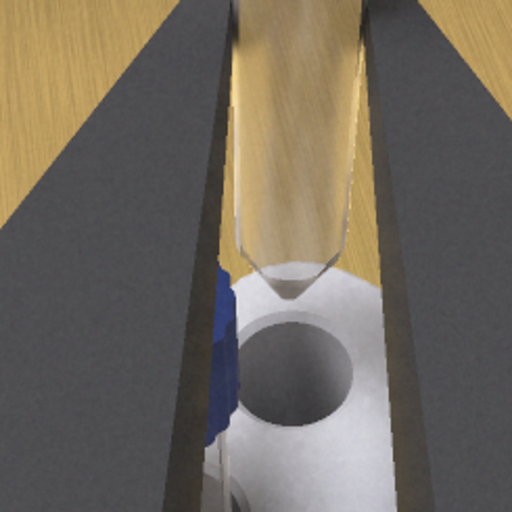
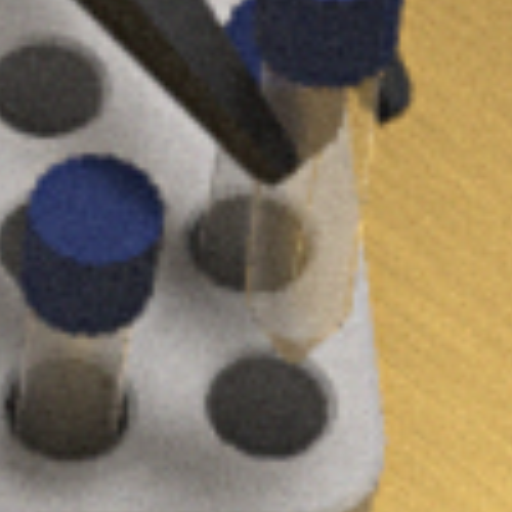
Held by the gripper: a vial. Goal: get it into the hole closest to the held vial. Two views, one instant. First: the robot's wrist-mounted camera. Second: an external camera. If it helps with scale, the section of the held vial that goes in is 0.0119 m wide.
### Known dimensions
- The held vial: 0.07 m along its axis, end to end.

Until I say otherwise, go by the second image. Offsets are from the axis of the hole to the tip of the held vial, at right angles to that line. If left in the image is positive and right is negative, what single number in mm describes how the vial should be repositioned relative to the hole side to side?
+1.6 mm
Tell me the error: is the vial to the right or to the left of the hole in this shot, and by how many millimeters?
To the right, 1.6 millimeters
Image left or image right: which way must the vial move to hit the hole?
Image left
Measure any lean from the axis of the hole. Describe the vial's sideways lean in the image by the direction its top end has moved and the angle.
Left, 4°
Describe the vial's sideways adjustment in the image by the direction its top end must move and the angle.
Right, 4°
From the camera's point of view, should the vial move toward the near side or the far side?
Toward the far side.
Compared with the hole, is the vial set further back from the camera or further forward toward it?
Further forward
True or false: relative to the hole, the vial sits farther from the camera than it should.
False
